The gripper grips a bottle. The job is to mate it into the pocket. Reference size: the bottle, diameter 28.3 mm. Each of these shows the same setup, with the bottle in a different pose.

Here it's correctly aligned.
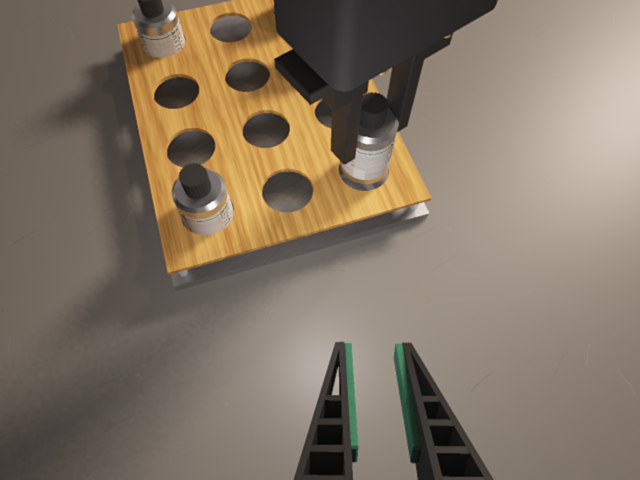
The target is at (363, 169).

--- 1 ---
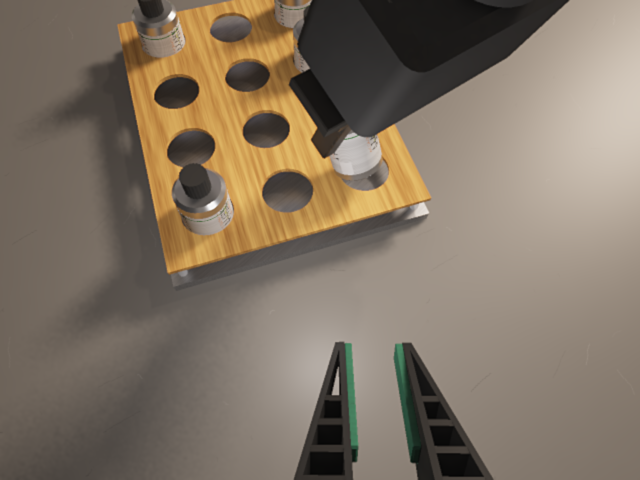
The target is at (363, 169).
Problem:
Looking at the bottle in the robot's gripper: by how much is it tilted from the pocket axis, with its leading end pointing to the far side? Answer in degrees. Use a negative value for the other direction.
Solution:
-13.3
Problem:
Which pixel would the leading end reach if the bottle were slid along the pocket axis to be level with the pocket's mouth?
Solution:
(357, 176)
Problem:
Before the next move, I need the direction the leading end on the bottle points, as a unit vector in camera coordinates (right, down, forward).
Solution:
[0.25, 0.65, 0.71]

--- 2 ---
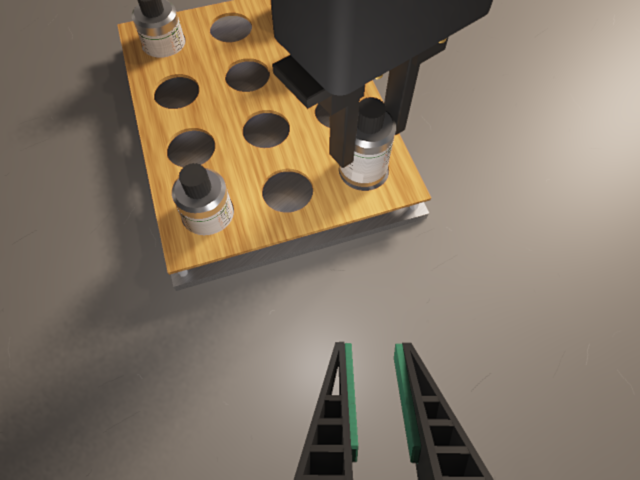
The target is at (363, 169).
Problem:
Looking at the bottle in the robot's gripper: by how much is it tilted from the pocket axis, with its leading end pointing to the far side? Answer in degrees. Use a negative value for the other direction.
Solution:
0.0
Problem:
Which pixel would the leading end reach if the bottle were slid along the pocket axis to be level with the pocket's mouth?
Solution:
(362, 168)
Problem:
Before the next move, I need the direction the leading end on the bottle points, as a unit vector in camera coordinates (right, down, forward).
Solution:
[-0.01, 0.45, 0.89]

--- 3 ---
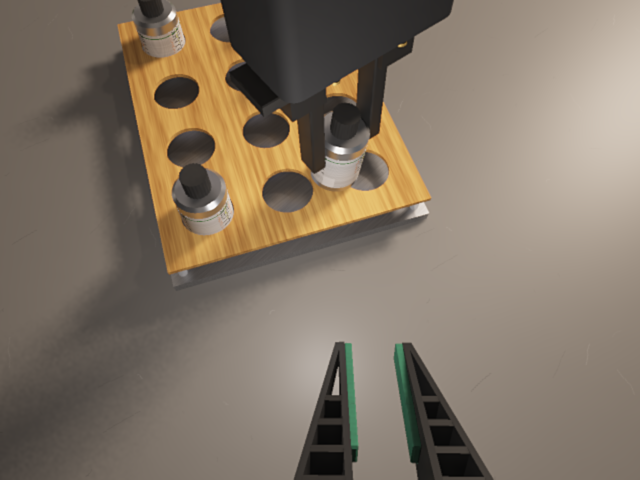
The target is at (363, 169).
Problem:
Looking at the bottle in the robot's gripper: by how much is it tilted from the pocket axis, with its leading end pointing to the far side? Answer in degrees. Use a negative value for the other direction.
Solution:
0.6
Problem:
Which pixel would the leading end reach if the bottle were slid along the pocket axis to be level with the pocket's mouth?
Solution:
(333, 173)
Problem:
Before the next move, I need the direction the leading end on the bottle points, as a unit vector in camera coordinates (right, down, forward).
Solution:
[-0.10, 0.43, 0.90]

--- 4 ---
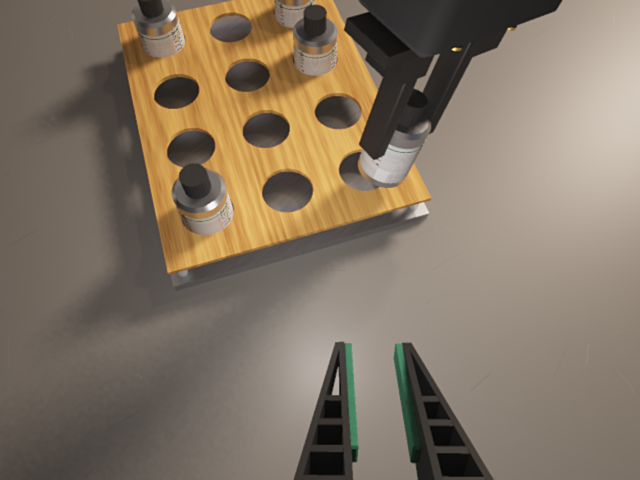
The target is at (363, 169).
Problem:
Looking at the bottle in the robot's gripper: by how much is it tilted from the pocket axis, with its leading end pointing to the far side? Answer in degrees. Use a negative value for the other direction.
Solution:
-8.8
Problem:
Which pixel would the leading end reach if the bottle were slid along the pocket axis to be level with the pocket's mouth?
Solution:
(378, 182)
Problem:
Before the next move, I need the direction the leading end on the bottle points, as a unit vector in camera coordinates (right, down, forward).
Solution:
[-0.19, 0.55, 0.82]

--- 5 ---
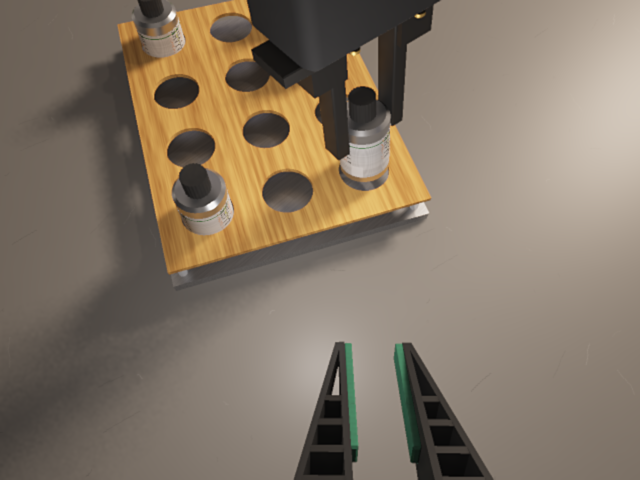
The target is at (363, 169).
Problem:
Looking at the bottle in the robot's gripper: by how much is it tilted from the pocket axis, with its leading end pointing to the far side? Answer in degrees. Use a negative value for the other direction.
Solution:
-4.0
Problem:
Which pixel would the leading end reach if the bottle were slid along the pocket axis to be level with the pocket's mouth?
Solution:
(363, 169)
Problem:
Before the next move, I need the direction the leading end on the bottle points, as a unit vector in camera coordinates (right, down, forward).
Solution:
[0.10, 0.53, 0.85]

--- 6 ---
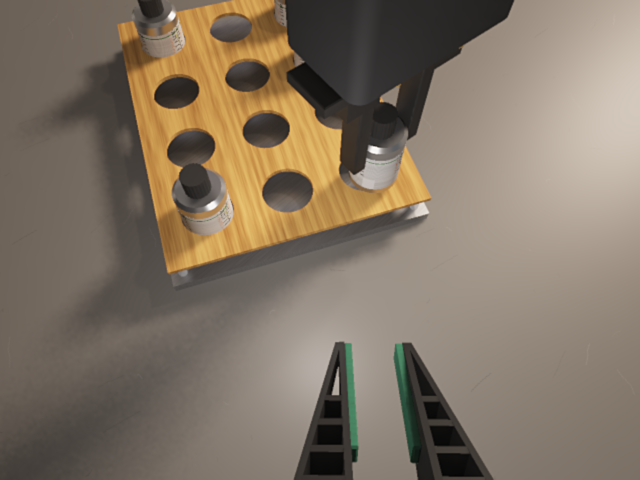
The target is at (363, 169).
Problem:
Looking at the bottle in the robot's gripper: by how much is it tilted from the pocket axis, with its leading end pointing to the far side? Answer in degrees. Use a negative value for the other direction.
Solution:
0.0
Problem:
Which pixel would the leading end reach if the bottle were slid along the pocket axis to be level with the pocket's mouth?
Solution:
(371, 177)
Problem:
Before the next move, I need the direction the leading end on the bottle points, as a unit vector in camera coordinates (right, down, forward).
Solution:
[-0.01, 0.45, 0.89]

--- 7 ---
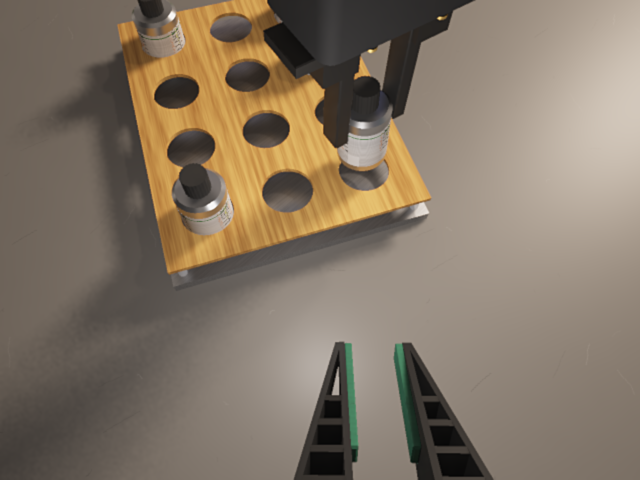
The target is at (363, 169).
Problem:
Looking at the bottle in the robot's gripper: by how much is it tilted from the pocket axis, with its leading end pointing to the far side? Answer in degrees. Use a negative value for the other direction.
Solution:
0.5
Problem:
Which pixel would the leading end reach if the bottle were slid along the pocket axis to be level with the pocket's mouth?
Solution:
(359, 163)
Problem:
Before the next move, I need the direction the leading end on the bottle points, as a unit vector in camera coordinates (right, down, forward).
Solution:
[0.03, 0.45, 0.89]
